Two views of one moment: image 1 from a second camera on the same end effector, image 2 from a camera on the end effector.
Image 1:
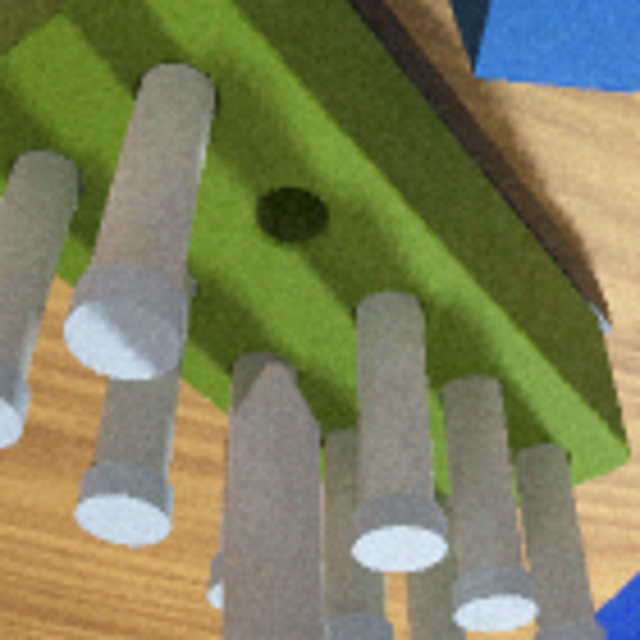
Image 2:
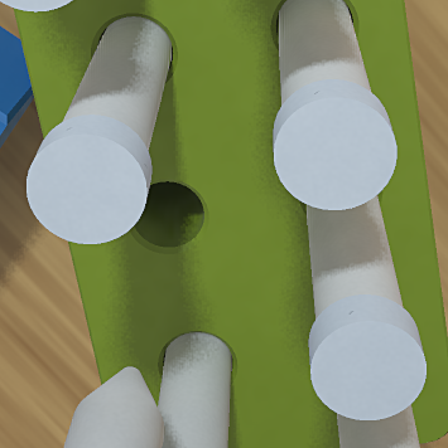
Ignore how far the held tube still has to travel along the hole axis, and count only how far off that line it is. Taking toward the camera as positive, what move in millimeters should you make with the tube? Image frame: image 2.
5.3 mm

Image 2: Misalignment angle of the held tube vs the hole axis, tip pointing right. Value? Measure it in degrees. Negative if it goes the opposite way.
2

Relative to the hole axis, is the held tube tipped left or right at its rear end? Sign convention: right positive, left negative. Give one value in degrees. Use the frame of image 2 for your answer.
-2

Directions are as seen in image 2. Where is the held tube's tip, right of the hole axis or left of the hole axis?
left

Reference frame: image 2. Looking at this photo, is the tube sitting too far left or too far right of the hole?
It's sitting too far left.
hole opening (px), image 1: [290, 219]
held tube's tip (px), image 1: [275, 369]
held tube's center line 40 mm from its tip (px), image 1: [273, 625]
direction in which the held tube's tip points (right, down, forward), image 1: [-0.12, -0.58, 0.81]
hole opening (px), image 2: [167, 217]
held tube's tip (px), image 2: [130, 376]
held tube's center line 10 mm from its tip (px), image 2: [119, 422]
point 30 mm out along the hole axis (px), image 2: [149, 314]
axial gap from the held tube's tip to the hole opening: 37.7 mm
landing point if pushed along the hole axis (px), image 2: [156, 242]
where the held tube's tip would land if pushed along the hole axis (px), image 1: [287, 195]
